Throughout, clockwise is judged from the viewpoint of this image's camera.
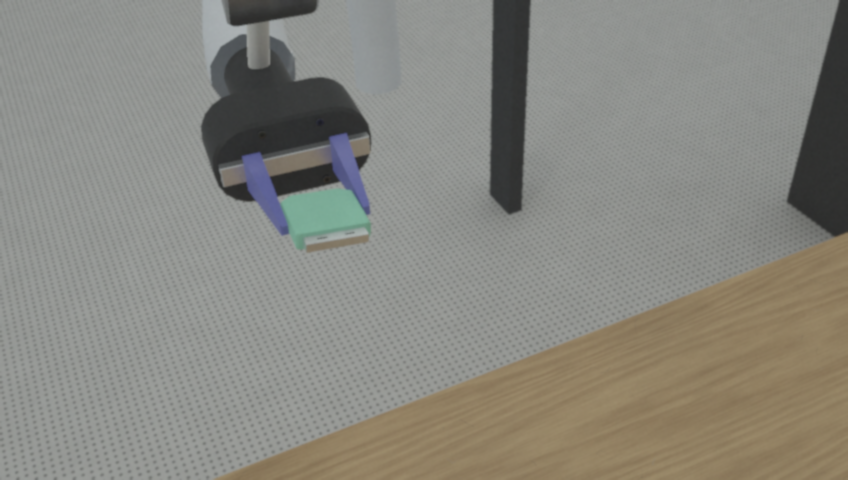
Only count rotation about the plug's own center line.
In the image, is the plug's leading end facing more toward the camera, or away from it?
Toward
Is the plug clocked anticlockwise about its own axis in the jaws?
No
